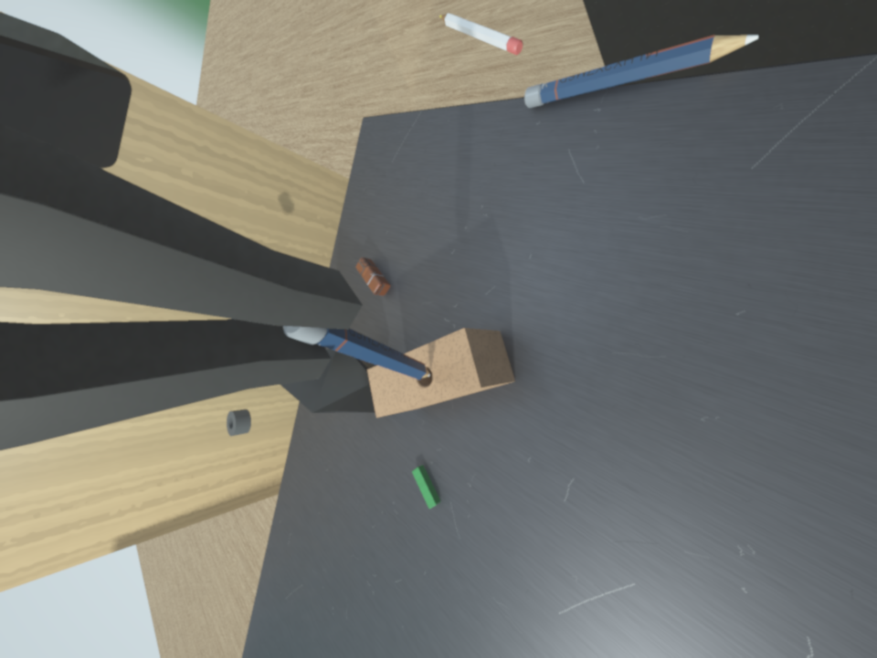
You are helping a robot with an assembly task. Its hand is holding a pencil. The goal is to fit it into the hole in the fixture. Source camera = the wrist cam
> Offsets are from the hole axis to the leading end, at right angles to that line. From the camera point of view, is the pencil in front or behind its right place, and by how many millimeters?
In front, 5 mm

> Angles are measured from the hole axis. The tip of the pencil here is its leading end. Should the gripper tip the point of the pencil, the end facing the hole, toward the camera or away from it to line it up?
Toward the camera

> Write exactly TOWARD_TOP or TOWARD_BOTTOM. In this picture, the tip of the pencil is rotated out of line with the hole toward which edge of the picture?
TOWARD_BOTTOM

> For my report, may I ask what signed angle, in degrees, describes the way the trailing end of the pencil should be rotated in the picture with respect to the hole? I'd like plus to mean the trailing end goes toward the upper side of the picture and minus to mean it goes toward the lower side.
-12°
